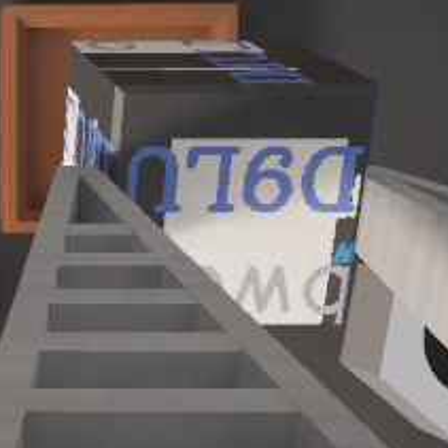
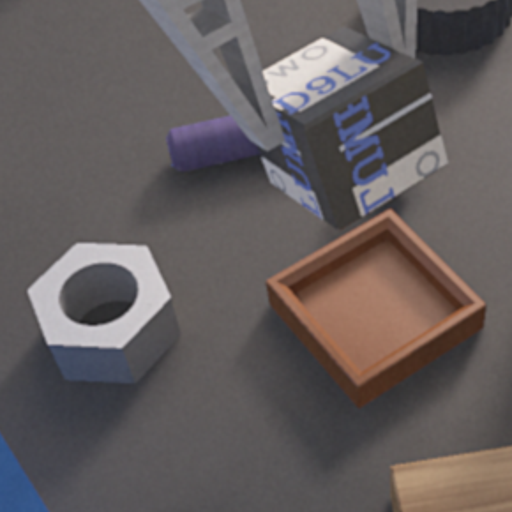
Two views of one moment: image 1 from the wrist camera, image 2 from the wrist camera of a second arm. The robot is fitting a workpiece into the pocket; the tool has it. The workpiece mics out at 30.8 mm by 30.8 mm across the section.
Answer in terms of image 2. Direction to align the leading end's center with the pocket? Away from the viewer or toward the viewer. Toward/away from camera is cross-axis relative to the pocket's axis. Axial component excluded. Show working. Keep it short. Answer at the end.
Leading end at (358, 176), pocket at (374, 292)
Gap along the axis ≈ 37.8 mm
Pushed straight in, it lands at (362, 274)
Its miss has a component of 18.0 px away from the viewer
Scale that way ≈ 3.04 px/mm
Offset = 18.0 / 3.04 = 5.9 mm
Answer: Toward

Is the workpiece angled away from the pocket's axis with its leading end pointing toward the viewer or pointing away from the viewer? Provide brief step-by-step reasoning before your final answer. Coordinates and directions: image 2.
Leading end at (358, 176)
20 mm back along its center line: (334, 102)
If it were straight, that would be at (355, 113)
The difference has a component of 15.1 px away from the viewer
At about 3.19 px/mm, that's 15.1 / 3.19 = 4.7 mm
Its back end leans asin(4.7 / 20) = 14° that way, so its leading end points toward the viewer
Answer: Toward

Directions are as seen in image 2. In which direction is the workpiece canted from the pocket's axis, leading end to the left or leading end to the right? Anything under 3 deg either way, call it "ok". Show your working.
Leading end at (358, 176)
20 mm back along its center line: (334, 102)
If it were straight, that would be at (355, 113)
The difference has a component of 20.7 px to the left
At about 4.53 px/mm, that's 20.7 / 4.53 = 4.6 mm
Its back end leans asin(4.6 / 20) = 13° that way, so its leading end points to the right
Answer: Right

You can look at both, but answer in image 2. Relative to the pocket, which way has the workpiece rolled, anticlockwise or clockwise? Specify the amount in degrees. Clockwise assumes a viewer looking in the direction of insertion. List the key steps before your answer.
Across its leading end, its midline runs from (307, 206) to (407, 146)
Matched to the pocket, that would run from (307, 207) to (407, 146)
So it's rolled about 0°
Answer: 0 deg
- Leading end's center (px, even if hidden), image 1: (169, 145)
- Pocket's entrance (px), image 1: (122, 117)
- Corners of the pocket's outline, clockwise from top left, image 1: (27, 25), (216, 24), (217, 211), (28, 210)
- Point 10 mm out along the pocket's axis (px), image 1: (134, 113)
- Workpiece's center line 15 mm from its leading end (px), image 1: (202, 178)
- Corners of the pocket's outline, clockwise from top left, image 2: (286, 282), (387, 223), (465, 301), (361, 367)
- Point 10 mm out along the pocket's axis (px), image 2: (374, 268)
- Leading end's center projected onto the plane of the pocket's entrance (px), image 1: (117, 155)
